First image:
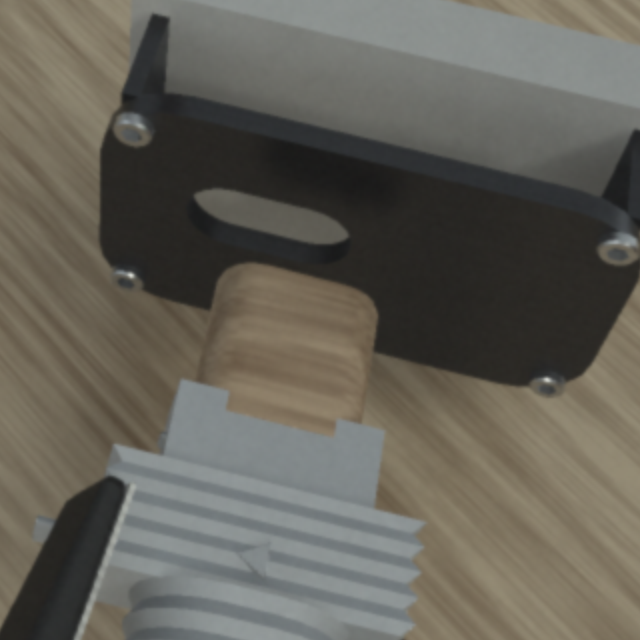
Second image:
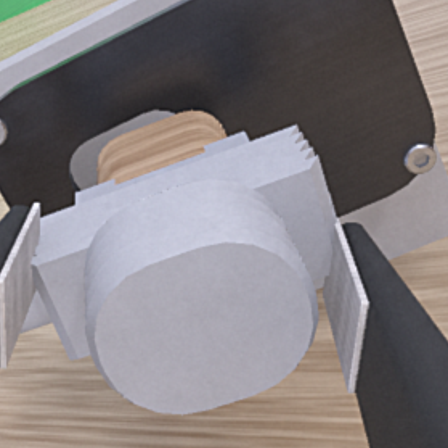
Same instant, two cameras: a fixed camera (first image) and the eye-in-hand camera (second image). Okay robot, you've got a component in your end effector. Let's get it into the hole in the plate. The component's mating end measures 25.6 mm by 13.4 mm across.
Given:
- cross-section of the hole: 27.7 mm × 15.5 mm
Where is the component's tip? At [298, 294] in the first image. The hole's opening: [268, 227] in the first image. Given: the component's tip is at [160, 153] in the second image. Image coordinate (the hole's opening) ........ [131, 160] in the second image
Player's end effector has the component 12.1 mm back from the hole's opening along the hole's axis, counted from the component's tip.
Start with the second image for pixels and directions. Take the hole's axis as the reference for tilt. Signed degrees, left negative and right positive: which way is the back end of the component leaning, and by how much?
+4°

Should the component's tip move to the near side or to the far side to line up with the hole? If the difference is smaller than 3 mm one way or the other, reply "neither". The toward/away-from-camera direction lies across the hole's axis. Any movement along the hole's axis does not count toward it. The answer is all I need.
far side

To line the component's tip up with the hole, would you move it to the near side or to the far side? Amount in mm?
5.3 mm to the far side

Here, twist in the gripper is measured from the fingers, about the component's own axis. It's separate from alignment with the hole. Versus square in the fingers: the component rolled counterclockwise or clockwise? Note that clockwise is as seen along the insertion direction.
counterclockwise

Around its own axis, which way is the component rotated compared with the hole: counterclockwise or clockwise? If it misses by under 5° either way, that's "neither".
clockwise

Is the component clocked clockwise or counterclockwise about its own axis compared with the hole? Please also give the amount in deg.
6° clockwise

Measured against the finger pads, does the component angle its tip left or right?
left

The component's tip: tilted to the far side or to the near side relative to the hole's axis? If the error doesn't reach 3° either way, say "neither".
neither

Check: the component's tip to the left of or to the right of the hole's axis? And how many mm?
5.8 mm right

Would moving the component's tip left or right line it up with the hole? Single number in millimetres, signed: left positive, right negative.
5.8
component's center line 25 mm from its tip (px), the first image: [270, 444]
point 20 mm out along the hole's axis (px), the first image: [239, 332]
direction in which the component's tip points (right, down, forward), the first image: [0.17, -0.78, 0.61]
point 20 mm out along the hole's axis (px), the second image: [130, 194]
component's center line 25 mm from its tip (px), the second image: [172, 203]
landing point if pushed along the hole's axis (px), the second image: [160, 135]
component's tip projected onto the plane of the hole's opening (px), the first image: [314, 231]
